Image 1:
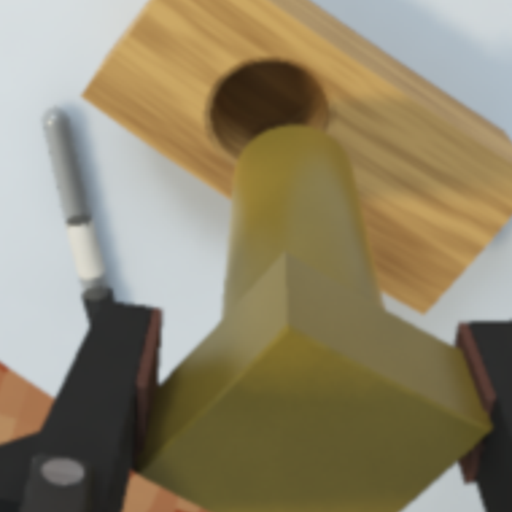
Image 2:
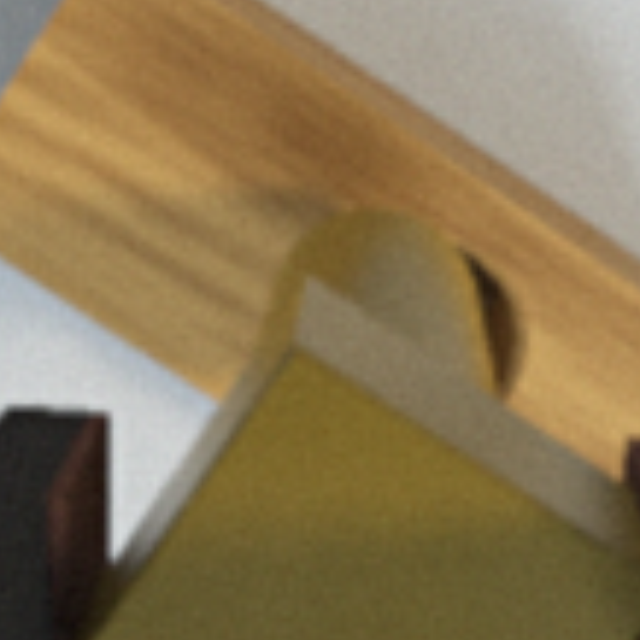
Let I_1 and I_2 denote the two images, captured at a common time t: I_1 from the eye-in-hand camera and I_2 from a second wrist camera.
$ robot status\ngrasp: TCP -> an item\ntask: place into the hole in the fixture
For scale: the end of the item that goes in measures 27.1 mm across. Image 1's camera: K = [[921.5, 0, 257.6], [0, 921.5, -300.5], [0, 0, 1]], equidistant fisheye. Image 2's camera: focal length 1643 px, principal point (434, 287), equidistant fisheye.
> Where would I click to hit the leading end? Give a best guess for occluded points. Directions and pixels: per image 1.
(293, 175)

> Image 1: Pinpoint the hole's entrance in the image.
(270, 117)

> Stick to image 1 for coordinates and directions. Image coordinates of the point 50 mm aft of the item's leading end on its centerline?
(300, 280)

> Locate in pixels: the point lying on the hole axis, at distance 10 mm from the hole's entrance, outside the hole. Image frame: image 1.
(270, 132)

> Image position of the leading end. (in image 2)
(374, 305)

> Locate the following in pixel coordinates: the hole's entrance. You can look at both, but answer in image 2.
(415, 340)

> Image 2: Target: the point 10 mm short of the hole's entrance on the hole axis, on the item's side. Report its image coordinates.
(416, 360)

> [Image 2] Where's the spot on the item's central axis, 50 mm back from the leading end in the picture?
(368, 425)

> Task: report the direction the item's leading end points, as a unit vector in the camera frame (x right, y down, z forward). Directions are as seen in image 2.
[-0.02, -0.24, 0.97]

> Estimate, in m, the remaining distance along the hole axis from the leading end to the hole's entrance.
0.0153 m

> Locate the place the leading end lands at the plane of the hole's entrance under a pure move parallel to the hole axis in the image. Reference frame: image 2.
(375, 279)

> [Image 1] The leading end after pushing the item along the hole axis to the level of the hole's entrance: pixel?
(291, 151)

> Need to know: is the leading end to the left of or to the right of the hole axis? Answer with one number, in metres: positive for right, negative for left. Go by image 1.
0.0049

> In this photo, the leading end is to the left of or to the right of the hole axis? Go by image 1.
Right

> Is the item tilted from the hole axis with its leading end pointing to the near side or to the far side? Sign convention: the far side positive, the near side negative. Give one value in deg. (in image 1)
0

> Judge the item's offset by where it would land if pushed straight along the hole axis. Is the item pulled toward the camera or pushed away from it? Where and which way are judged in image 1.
pushed

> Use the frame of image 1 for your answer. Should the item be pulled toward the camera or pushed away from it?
pulled

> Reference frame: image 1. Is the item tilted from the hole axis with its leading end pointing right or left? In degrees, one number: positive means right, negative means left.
0

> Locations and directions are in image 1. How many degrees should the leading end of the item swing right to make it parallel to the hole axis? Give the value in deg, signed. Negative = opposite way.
0
